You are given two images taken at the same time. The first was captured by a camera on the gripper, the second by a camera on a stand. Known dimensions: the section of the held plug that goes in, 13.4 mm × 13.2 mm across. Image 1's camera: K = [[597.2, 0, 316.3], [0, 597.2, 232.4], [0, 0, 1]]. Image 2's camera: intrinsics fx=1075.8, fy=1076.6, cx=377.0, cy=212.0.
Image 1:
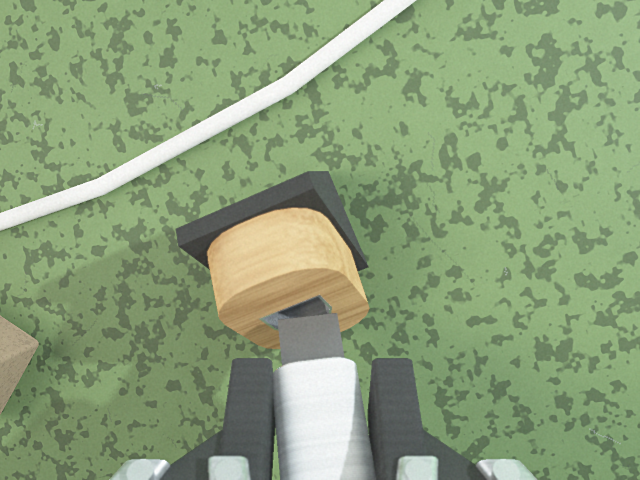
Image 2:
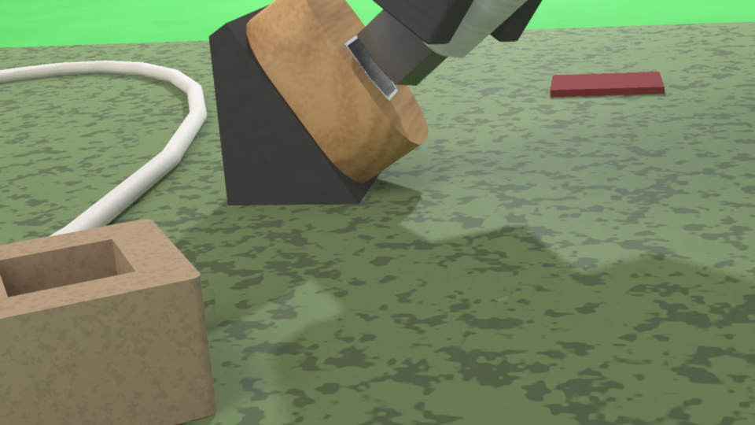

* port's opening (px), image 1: (300, 316)
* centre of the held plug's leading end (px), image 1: (308, 329)
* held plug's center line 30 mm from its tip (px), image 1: (325, 460)
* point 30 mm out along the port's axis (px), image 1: (334, 445)
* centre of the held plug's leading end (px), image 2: (388, 61)
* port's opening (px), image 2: (372, 67)
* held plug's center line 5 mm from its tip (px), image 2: (404, 46)
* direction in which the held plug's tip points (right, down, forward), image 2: [-0.69, 0.59, 0.42]
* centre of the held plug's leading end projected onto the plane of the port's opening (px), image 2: (376, 70)
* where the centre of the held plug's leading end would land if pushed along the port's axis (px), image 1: (304, 316)

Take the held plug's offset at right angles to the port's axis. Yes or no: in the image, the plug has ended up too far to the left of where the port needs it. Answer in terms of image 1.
No

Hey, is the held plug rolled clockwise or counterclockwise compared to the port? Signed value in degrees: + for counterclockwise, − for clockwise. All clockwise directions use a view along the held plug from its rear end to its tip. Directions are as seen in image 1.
-20.2

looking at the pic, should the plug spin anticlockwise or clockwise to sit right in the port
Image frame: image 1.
anticlockwise

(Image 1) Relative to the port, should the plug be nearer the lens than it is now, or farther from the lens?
Nearer

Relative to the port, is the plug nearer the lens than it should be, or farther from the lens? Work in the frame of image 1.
Farther

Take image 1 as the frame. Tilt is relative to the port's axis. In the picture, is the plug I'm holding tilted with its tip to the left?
No

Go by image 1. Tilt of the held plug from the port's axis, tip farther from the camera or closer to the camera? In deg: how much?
farther, 5.9 deg

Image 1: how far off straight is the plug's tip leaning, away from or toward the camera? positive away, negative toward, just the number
+5.9°

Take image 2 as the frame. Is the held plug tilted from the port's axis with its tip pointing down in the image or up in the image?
down
